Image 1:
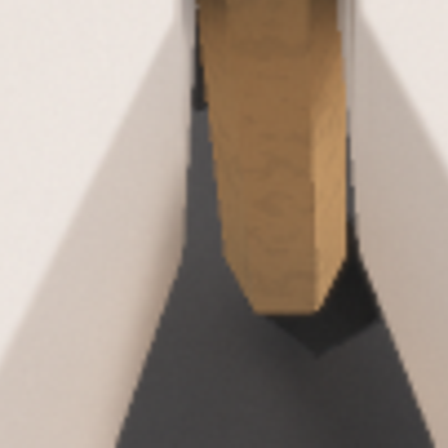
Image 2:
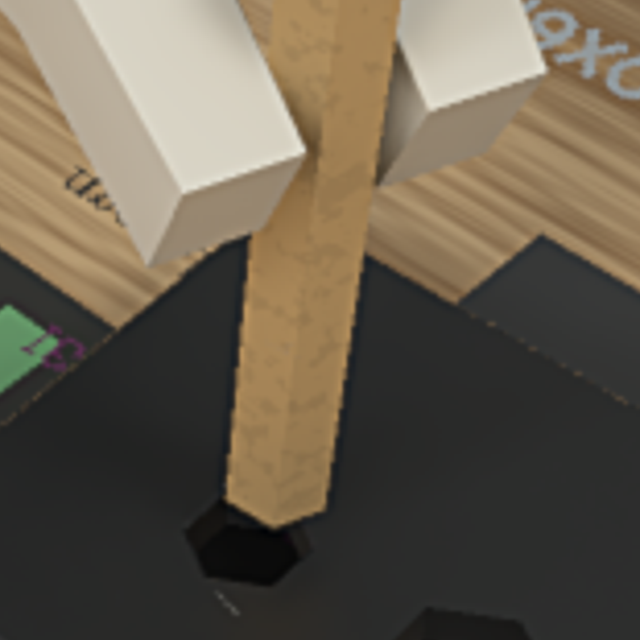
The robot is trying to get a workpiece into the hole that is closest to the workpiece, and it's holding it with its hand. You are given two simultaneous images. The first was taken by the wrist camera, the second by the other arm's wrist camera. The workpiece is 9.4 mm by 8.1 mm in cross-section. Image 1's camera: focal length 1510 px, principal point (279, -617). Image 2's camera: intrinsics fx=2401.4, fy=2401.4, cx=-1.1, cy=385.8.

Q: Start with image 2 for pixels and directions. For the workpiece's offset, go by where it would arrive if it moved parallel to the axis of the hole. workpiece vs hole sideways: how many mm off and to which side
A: 2 mm, right

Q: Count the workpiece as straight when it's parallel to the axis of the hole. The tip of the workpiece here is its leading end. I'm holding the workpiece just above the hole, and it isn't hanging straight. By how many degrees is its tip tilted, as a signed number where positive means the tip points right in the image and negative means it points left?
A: -3.4°

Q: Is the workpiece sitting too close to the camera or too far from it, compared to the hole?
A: Too far

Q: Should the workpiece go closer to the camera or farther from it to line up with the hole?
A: Closer

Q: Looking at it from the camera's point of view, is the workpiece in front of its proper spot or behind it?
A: behind

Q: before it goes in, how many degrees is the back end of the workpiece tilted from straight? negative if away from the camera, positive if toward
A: +3.3°
